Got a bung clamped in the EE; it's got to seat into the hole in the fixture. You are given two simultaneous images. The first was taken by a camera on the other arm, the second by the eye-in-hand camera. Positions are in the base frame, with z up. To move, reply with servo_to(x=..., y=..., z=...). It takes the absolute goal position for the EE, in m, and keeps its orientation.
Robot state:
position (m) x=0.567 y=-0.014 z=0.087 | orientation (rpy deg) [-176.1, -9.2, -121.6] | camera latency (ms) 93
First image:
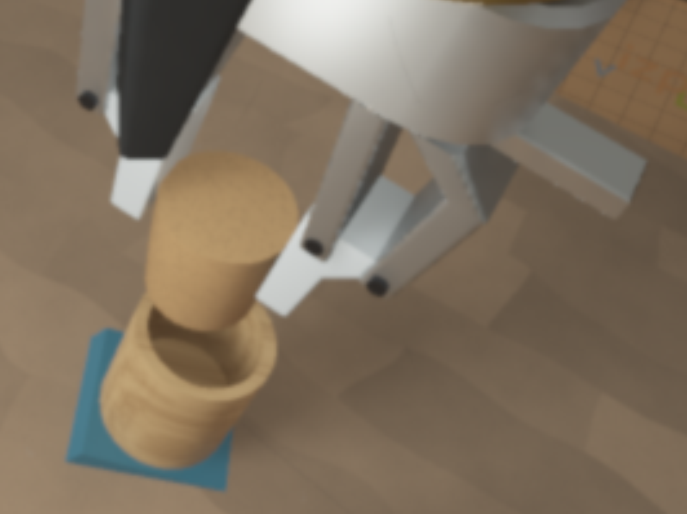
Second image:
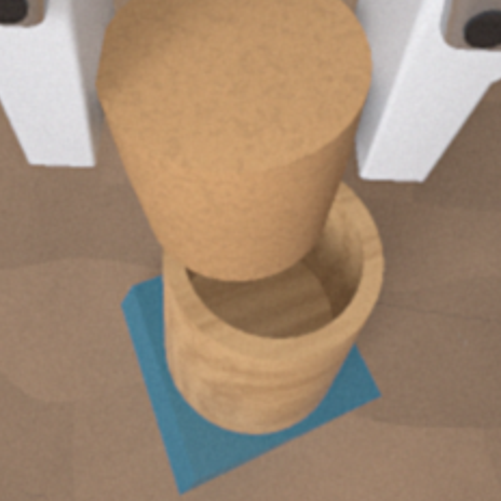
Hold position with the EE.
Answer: servo_to(x=0.567, y=-0.014, z=0.087)
